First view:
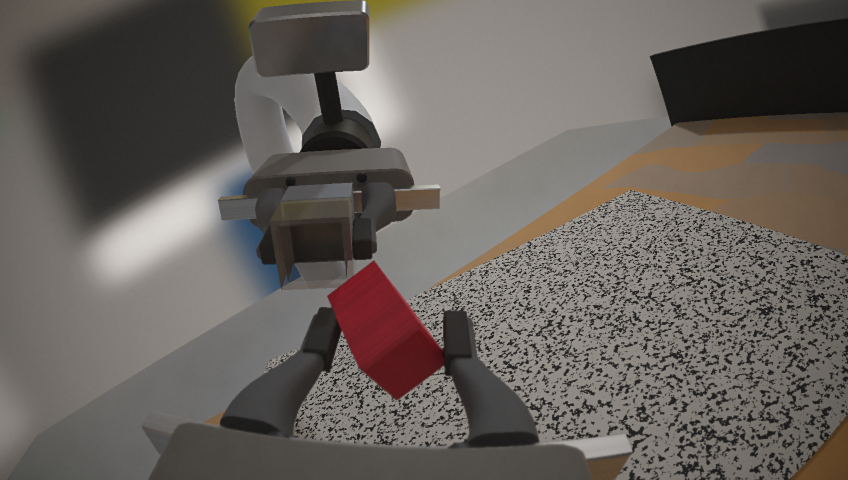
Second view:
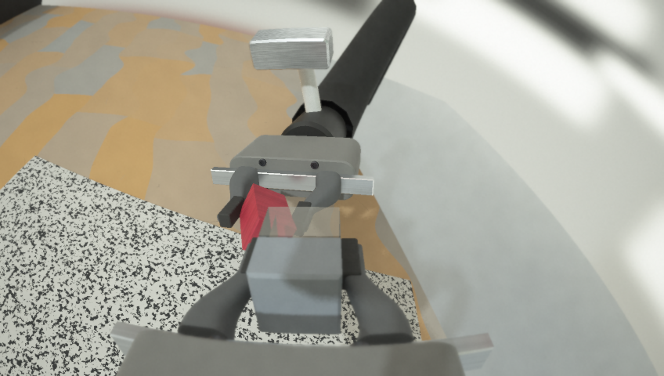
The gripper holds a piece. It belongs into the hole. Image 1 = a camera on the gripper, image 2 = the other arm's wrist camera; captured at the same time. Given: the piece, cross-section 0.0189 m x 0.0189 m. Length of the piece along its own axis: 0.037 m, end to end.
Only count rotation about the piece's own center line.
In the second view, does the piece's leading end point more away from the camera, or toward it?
Toward

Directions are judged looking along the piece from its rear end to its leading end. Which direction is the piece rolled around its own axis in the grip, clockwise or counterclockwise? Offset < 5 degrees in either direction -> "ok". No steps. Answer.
Counterclockwise

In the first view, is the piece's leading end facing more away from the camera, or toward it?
Away

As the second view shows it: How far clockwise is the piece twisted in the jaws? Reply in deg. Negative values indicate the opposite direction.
+30

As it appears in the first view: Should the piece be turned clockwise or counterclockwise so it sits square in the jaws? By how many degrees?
30 degrees clockwise
